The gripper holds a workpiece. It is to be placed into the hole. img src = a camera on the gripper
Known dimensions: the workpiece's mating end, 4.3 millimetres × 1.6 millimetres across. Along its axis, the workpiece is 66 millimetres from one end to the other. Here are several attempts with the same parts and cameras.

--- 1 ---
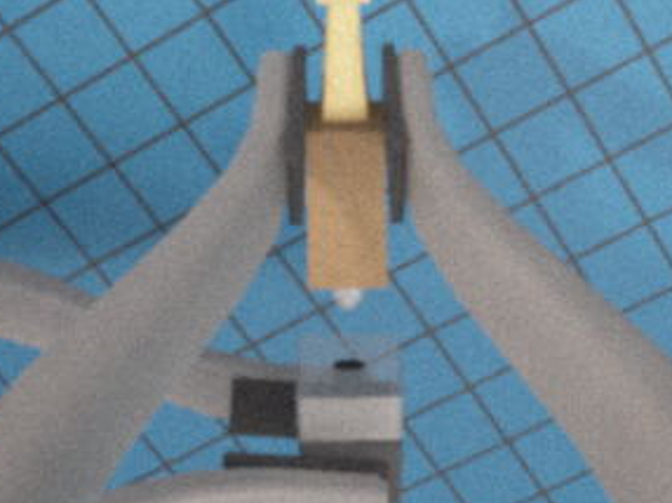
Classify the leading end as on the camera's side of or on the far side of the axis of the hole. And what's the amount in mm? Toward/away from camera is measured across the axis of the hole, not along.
0.0 mm
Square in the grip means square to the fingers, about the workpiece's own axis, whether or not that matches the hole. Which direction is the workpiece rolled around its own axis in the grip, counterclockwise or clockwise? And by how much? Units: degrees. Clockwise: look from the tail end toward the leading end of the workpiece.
0°
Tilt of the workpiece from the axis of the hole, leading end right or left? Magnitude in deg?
0°
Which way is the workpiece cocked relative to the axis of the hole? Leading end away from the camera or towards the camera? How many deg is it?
0°
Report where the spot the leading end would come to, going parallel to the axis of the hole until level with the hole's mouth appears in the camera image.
(349, 364)
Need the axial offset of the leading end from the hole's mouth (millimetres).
10.8 mm

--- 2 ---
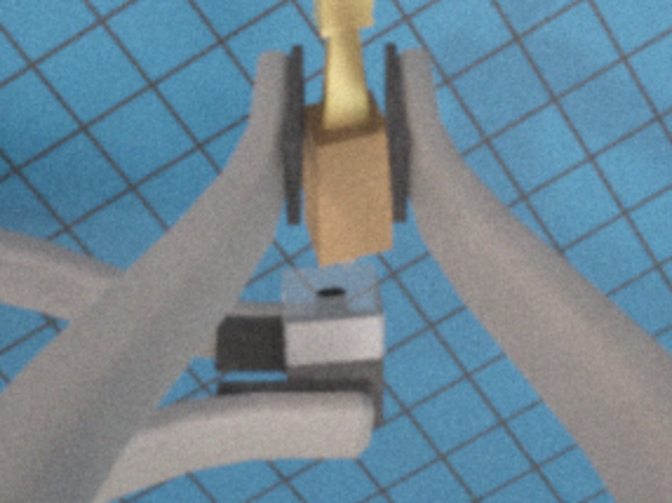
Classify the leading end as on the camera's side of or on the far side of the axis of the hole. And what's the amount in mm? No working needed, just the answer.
Camera's side, 2.7 mm
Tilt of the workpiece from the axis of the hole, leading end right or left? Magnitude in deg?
0°
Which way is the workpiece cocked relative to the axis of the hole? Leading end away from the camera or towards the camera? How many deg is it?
Away, 15°
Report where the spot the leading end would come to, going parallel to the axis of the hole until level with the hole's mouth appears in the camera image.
(349, 303)
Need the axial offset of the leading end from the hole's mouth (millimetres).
7.8 mm

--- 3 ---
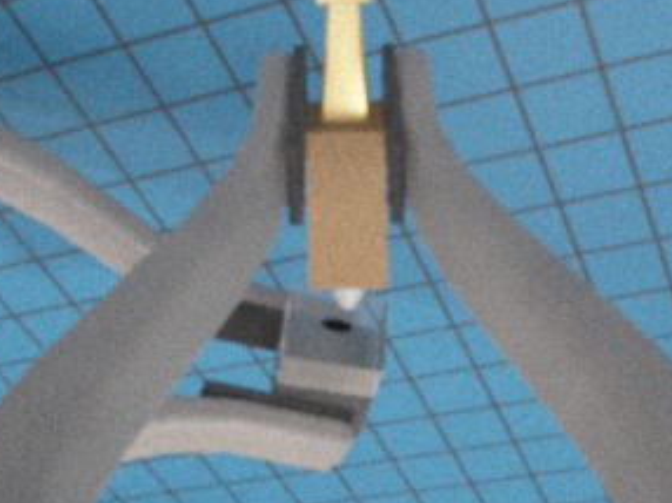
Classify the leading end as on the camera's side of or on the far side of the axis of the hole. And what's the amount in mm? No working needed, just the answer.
Camera's side, 2.9 mm
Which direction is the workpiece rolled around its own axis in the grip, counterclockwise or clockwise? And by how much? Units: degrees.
0°
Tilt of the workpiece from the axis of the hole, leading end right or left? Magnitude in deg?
Right, 14°
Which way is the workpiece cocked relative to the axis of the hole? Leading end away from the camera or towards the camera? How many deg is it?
Towards, 15°
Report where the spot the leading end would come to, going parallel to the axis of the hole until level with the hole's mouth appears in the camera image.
(337, 343)
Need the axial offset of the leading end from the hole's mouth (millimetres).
10.3 mm

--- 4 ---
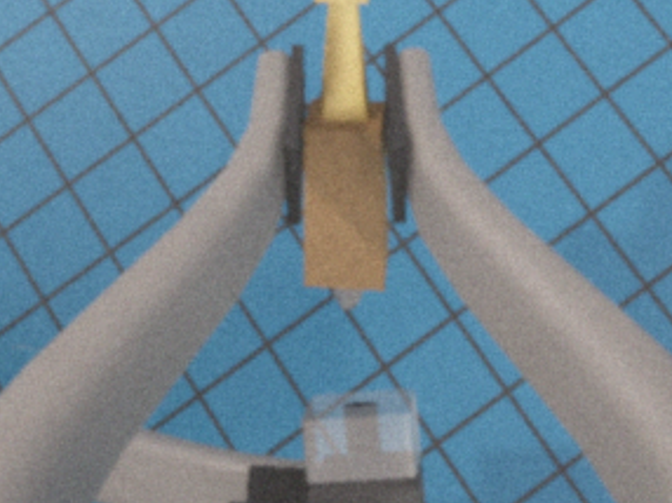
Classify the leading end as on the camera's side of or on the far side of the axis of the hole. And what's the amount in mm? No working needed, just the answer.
Camera's side, 1.1 mm
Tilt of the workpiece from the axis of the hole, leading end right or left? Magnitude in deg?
Left, 3°
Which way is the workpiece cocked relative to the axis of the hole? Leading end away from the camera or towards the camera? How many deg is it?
Away, 31°
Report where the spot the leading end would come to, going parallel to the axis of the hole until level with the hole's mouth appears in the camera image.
(357, 406)
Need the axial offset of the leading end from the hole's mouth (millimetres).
13.7 mm

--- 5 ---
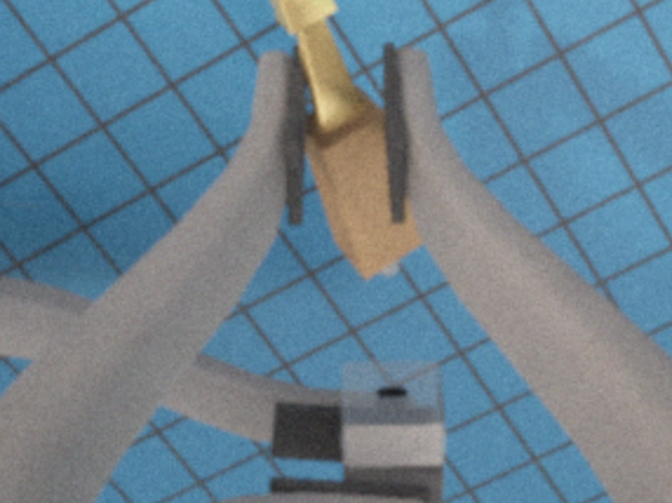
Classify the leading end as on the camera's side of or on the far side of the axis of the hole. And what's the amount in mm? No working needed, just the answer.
Far side, 5.0 mm
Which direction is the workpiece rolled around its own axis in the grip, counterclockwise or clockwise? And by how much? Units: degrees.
Counterclockwise, 29°
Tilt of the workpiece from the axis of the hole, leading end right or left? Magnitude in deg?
Right, 13°
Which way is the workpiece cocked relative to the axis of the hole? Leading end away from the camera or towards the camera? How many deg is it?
Away, 11°
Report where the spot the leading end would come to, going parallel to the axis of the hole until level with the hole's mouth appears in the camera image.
(392, 367)
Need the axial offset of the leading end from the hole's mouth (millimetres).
18.5 mm

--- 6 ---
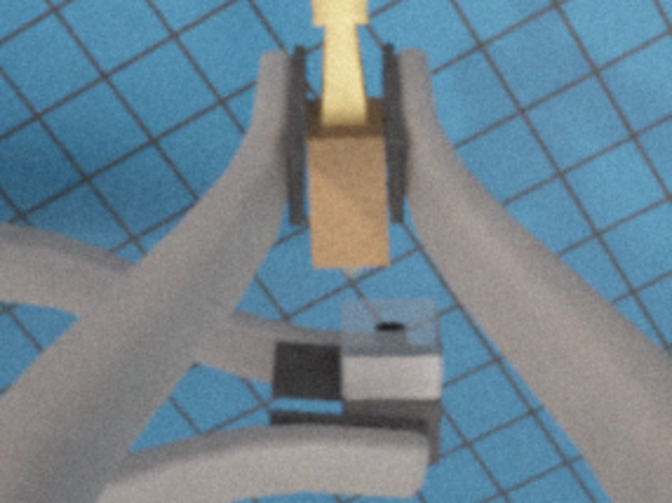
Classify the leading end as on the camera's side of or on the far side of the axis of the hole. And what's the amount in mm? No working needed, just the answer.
Camera's side, 0.2 mm
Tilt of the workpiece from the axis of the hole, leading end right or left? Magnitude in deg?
Right, 1°
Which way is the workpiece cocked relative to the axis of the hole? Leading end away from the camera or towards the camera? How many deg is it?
Away, 12°
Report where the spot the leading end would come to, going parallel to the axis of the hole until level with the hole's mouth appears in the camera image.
(352, 327)
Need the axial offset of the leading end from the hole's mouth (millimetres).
10.3 mm
